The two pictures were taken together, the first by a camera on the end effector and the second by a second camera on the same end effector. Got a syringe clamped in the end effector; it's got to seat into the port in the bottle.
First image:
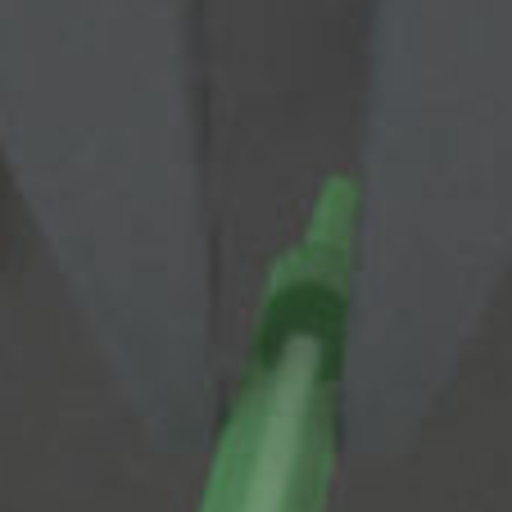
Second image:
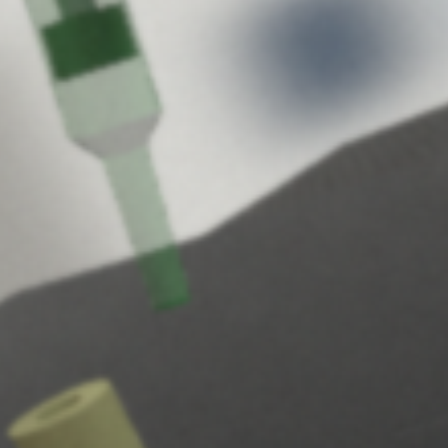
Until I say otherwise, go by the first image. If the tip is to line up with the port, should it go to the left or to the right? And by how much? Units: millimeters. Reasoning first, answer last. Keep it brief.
Tip at x=342, y=190, port at x=467, y=173
Gap along the axis ≈ 4.0 mm
Pushed straight in, it lands at x=341, y=171
Its miss has a component of 125.7 px to the left
Scale that way ≈ 7.99 px/mm
Offset = 125.7 / 7.99 = 15.7 mm
Answer: Right, 15.7 mm
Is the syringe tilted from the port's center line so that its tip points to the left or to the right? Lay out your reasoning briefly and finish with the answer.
Tip at x=342, y=190
50 mm back along its center line: x=273, y=466
If it were straight, that would be at x=355, y=492
The difference has a component of 76.9 px to the left
At about 10.58 px/mm, that's 76.9 / 10.58 = 7.3 mm
Its back end leans asin(7.3 / 50) = 8° that way, so its tip points to the right
Answer: Right
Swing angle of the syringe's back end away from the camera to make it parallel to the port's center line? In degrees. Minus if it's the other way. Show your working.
Tip at x=342, y=190
50 mm back along its center line: x=273, y=466
If it were straight, that would be at x=355, y=492
The difference has a component of 28.2 px nearer to the camera
At about 7.27 px/mm, that's 28.2 / 7.27 = 3.9 mm
Its back end leans asin(3.9 / 50) = 4° that way, so its tip points further from the camera
Answer: 4
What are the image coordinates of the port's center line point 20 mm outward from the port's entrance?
x=485, y=271
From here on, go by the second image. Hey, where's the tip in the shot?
x=172, y=303
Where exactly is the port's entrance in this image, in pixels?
x=59, y=407
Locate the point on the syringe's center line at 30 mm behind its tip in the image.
x=87, y=37
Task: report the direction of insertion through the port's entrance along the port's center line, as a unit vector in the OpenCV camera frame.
[0.45, 0.89, -0.09]
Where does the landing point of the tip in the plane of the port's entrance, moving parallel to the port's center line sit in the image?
x=189, y=336
